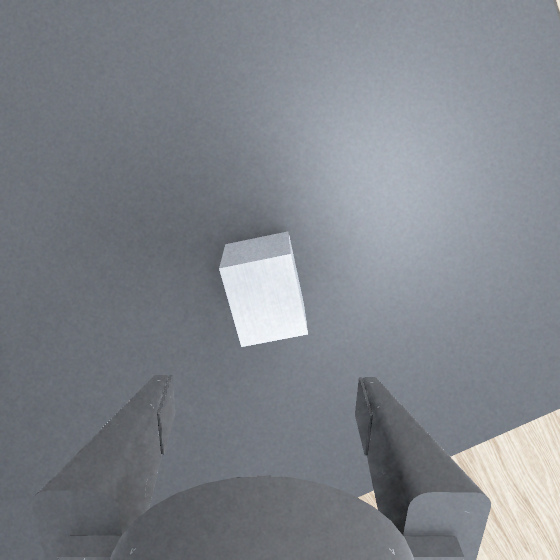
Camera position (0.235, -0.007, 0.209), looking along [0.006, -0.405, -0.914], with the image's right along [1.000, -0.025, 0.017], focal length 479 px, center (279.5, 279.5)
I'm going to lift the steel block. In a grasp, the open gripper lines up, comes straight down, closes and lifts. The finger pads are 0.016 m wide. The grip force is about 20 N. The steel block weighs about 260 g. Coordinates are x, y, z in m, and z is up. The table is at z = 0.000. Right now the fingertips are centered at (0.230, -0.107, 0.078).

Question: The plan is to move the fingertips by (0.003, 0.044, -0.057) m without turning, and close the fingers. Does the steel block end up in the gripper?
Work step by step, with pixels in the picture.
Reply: Open fingertips: (194, 216) and (345, 219)
Their height above the table: 0.021 m
Way in: clear.
Between the pads: nothing. They close 0.004 m to the side of it.
Answer: No.

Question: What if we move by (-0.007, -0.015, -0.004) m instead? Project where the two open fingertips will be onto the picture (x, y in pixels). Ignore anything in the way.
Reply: (161, 422) and (333, 424)

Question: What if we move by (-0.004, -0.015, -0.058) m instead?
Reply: (191, 341) and (325, 342)

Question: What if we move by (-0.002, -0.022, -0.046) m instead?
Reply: (193, 368) and (332, 370)

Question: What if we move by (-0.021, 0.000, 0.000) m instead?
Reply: (110, 396) and (293, 397)

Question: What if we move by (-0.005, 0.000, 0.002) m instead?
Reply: (157, 398) and (341, 400)

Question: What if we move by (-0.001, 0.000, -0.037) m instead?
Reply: (189, 337) and (339, 339)
